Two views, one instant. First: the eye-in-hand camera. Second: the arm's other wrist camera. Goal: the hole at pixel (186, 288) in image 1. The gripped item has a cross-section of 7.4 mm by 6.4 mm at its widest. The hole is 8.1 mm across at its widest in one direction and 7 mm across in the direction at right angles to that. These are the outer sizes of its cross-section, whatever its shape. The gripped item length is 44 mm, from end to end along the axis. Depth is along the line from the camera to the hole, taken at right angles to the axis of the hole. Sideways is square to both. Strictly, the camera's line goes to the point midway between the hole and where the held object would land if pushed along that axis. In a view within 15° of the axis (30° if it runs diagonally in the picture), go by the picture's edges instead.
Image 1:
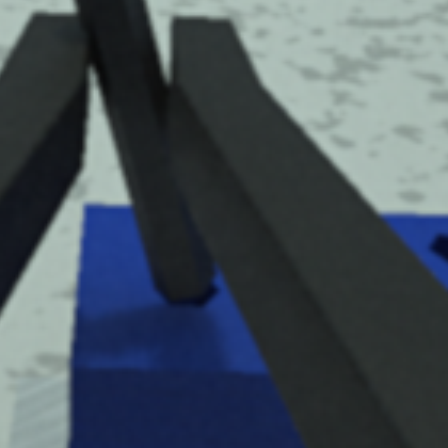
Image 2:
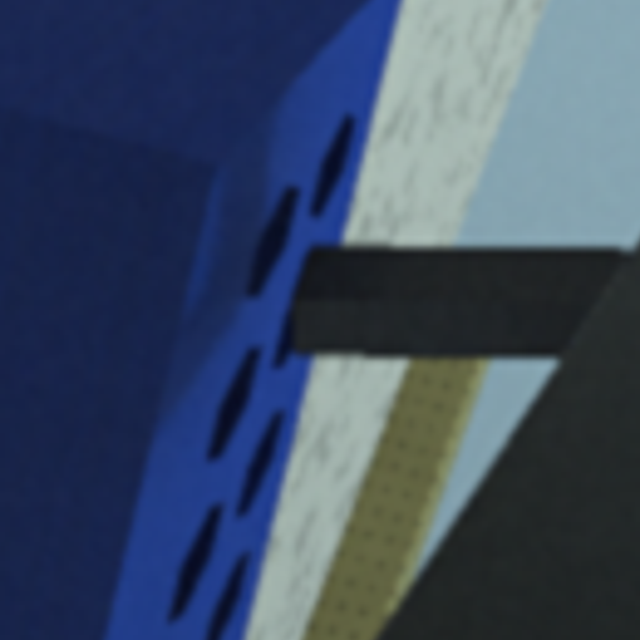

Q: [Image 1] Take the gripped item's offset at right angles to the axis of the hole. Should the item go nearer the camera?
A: No
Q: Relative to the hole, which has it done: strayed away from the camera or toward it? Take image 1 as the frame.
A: toward
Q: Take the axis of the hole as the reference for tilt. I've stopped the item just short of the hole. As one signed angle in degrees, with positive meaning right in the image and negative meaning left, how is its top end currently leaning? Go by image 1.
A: -15°
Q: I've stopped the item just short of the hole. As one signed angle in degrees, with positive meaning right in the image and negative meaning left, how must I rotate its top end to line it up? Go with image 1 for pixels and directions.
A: 15°
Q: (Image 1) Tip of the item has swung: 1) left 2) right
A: 2
